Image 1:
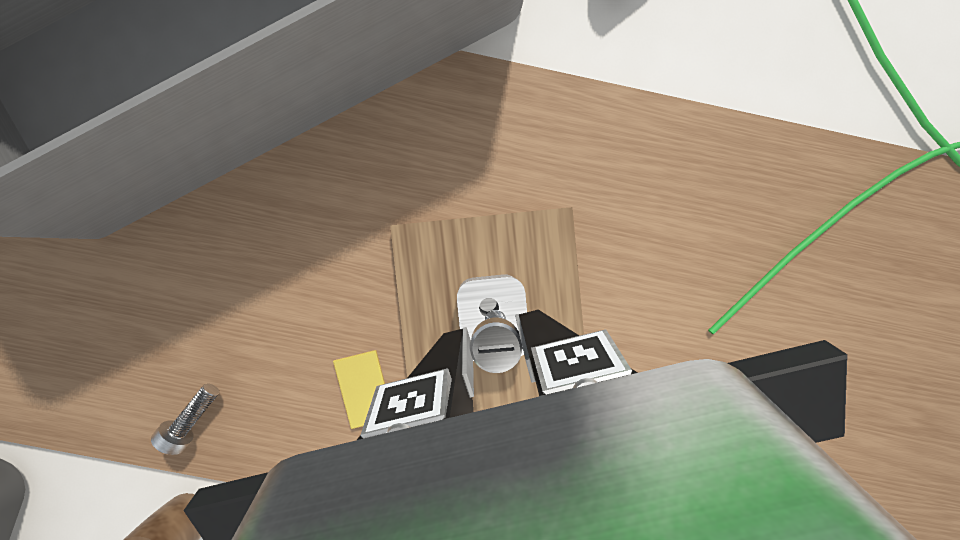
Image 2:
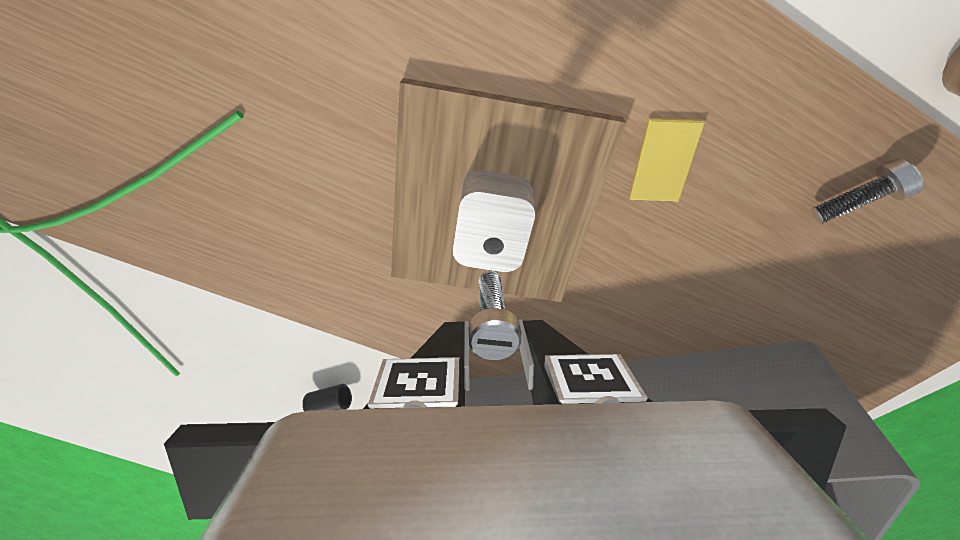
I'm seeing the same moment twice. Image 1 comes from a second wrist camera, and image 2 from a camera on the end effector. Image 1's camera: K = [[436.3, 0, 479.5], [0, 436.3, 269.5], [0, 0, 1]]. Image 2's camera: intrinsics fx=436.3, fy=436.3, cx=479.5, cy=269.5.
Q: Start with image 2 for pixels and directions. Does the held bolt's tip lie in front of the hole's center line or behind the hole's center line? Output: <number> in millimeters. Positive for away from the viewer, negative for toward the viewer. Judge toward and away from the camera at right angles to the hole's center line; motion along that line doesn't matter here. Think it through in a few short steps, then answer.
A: Tip at (489, 279), hole at (493, 246)
Gap along the axis ≈ 23.4 mm
Pushed straight in, it lands at (491, 242)
Its miss has a component of 3.5 px toward the viewer
Scale that way ≈ 2.12 px/mm
Offset = 3.5 / 2.12 = 1.7 mm
Answer: -1.7
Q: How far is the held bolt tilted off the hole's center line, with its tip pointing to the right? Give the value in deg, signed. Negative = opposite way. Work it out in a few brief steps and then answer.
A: Tip at (489, 279)
30 mm back along its center line: (494, 337)
If it were straight, that would be at (487, 343)
The difference has a component of 7.1 px to the right
At about 3.43 px/mm, that's 7.1 / 3.43 = 2.1 mm
Its rear end leans asin(2.1 / 30) = 4° that way, so its tip points to the left
Answer: -4
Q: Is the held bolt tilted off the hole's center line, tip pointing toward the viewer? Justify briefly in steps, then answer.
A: If it were straight, the held bolt would be seen about 39° from end-on
It's seen about 34° from end-on
Its rear end leans 39 - 34 = 5° toward the viewer, so its tip points away from the viewer
Answer: No
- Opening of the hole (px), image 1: (489, 307)
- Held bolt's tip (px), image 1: (495, 320)
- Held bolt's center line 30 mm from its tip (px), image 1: (496, 346)
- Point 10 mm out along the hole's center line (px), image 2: (493, 261)
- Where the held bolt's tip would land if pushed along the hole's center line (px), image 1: (492, 310)
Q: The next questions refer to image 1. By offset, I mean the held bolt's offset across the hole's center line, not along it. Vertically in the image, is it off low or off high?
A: Low
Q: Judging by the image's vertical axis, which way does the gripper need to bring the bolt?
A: Up
